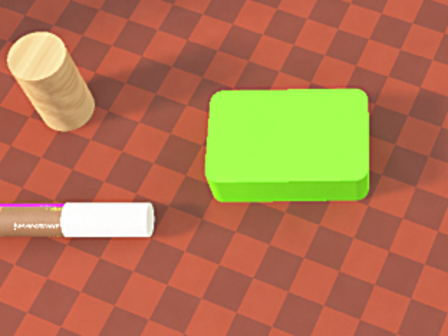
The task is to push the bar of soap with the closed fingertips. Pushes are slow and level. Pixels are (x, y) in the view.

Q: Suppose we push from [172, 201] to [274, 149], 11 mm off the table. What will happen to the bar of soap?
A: It slides along with almost no turn.
